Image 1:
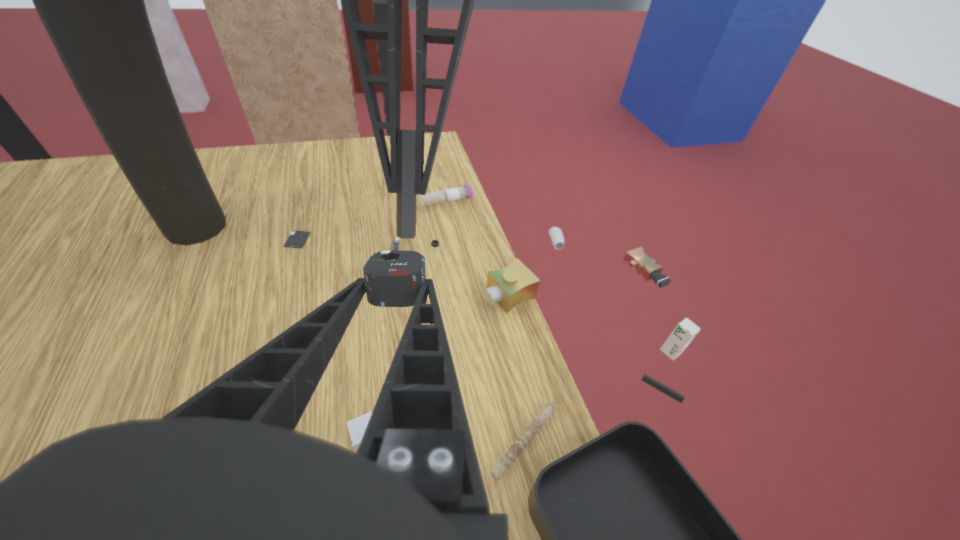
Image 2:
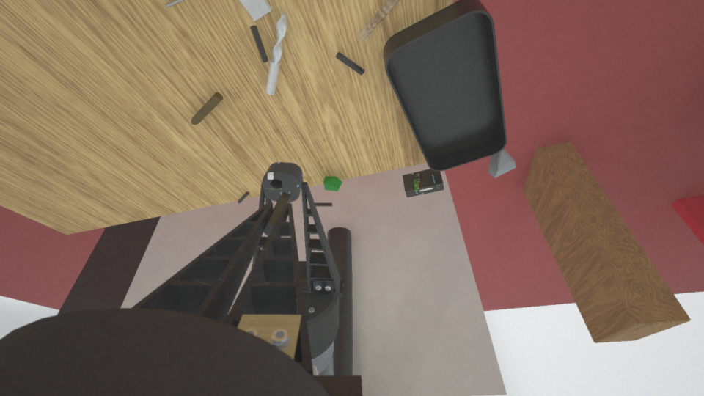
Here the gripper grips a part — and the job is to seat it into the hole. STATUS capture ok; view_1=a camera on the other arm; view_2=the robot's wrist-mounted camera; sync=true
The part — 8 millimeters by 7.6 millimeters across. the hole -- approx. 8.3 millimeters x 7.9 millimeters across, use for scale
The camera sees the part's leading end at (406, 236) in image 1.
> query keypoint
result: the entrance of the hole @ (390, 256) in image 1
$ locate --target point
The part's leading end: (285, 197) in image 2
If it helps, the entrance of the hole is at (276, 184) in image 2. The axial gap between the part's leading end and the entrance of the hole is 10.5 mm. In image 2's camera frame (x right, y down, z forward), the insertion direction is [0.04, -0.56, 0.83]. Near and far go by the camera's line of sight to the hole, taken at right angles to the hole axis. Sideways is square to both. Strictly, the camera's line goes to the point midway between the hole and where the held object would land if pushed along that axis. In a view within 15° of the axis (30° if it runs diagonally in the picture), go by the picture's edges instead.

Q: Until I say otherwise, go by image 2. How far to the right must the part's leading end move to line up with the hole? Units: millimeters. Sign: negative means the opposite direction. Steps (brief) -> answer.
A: Tip at (285, 197), hole at (276, 184)
Gap along the axis ≈ 10.5 mm
Pushed straight in, it lands at (289, 188)
Its miss has a component of 13.7 px to the right
Scale that way ≈ 1.54 px/mm
Offset = 13.7 / 1.54 = 8.9 mm
So: -8.9
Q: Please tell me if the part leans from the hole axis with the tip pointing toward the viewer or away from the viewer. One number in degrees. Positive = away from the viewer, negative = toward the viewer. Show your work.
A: If it were straight, the part would be seen about 37° from end-on
It's seen about 27° from end-on
Its tail end leans 37 - 27 = 10° toward the viewer, so its tip points away from the viewer
So: 10
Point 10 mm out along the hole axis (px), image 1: (388, 234)
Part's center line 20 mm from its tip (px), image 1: (407, 187)
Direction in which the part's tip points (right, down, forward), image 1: [-0.06, 0.95, 0.29]
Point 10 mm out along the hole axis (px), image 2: (272, 192)
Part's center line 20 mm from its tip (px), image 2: (279, 211)
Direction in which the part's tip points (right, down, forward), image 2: [-0.02, -0.42, 0.91]
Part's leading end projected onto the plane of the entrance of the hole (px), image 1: (408, 259)
